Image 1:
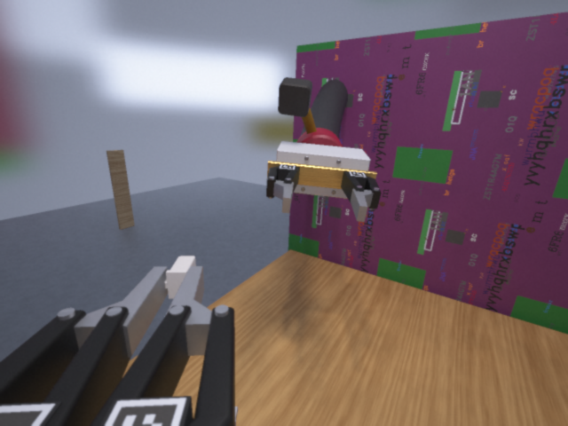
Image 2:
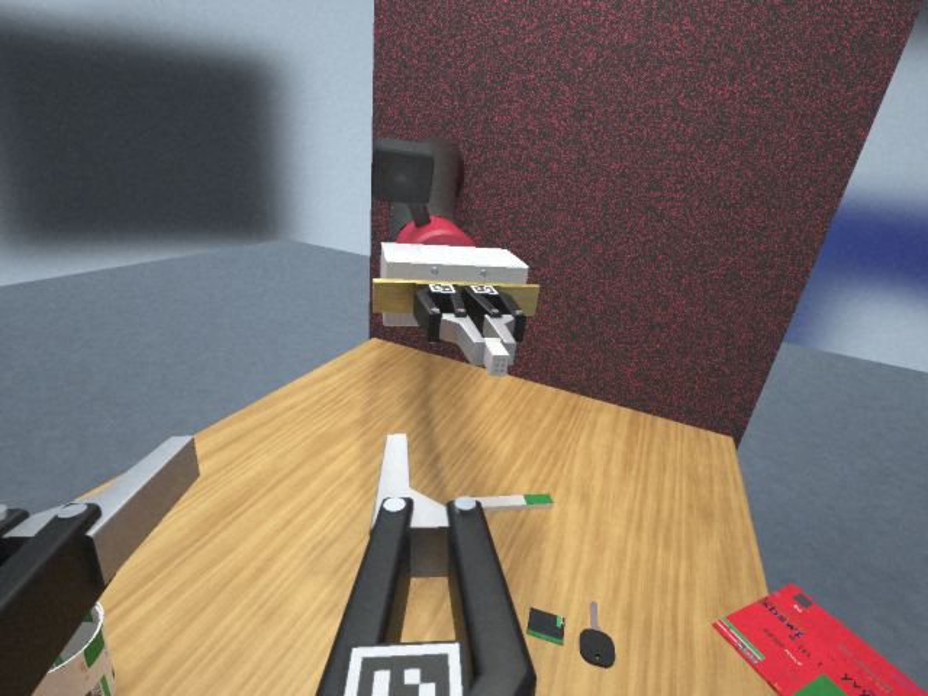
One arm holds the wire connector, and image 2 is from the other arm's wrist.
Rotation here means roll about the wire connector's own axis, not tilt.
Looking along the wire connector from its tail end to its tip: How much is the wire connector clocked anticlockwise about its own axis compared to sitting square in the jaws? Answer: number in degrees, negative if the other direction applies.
0.4

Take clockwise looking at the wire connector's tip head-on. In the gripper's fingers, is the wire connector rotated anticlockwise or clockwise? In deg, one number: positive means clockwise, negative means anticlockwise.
0.4
